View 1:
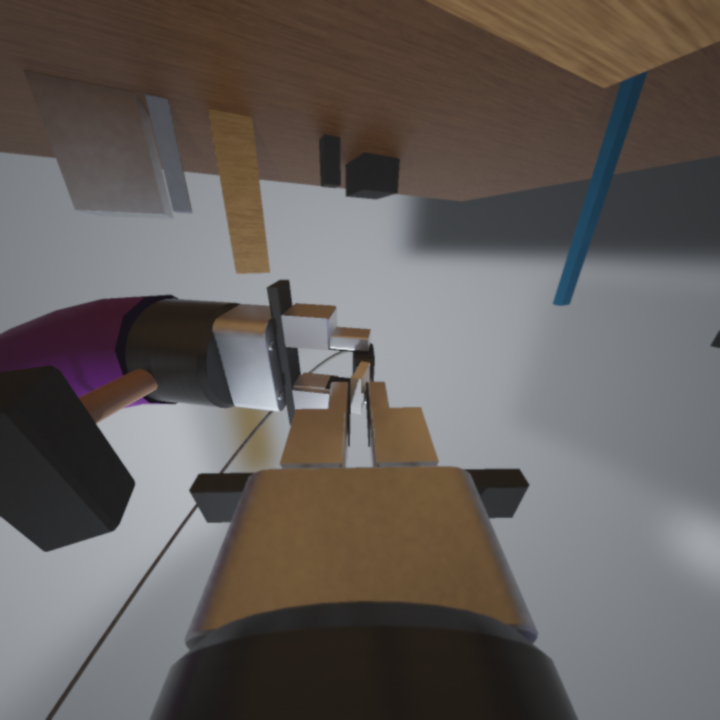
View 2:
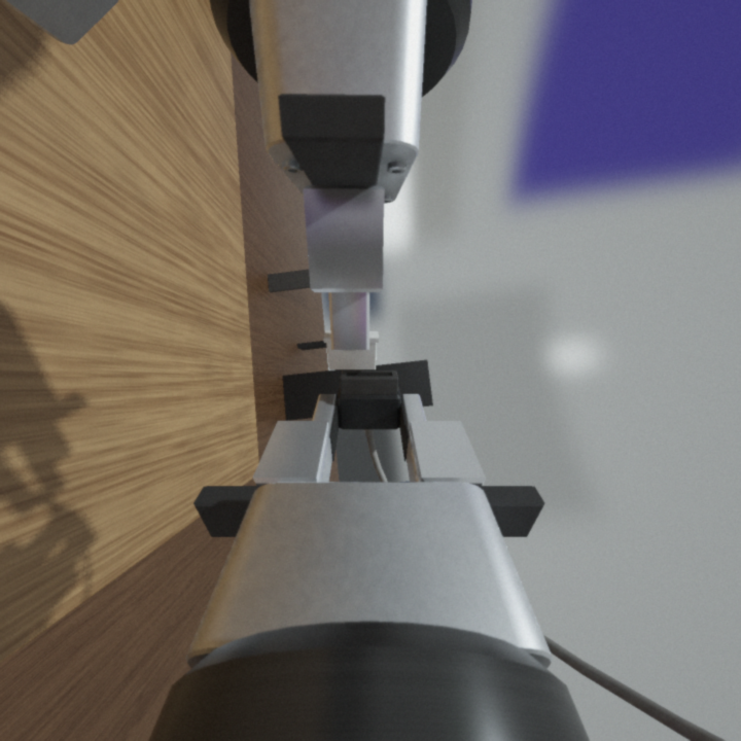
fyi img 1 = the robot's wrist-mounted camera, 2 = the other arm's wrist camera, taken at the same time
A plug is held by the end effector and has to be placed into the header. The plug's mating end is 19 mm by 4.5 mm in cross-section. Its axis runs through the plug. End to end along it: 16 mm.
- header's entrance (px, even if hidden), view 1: (363, 384)
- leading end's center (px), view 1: (365, 377)
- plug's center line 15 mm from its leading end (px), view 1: (356, 395)
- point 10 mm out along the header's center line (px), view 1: (364, 397)
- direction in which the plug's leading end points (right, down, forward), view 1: [0.30, -0.48, 0.83]
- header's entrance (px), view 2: (369, 374)
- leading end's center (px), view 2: (352, 366)
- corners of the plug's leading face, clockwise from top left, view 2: (330, 363), (375, 363), (375, 370), (329, 370)
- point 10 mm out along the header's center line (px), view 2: (369, 351)
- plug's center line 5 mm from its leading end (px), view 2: (352, 357)
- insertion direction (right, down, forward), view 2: [0.00, 0.94, 0.35]
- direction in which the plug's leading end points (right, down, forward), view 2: [-0.01, 0.79, 0.62]
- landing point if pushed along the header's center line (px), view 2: (352, 373)
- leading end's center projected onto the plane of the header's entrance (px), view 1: (365, 374)
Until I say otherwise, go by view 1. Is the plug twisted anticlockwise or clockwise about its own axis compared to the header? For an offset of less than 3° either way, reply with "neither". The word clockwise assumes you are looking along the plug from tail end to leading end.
neither
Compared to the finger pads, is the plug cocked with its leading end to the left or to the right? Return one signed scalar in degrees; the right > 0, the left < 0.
+18
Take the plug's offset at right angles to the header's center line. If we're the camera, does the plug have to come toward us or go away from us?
away from us
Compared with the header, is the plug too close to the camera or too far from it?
Too close
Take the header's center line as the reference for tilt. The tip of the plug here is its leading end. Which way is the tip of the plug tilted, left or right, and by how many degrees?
Right, 18 degrees
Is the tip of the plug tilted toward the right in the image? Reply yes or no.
yes
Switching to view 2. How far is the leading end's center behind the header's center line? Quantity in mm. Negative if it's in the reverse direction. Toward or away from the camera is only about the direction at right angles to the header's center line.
+0.8
